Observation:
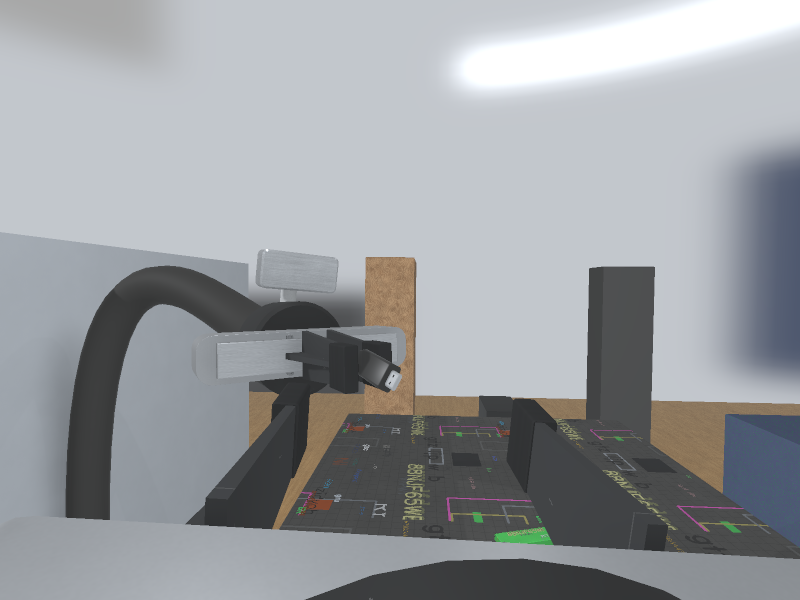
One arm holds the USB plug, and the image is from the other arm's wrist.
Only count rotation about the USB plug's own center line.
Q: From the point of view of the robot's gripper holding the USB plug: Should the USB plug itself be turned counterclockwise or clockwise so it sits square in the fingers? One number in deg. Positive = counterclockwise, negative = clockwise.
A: -29

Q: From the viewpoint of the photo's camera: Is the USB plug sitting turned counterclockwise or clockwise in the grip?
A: Clockwise
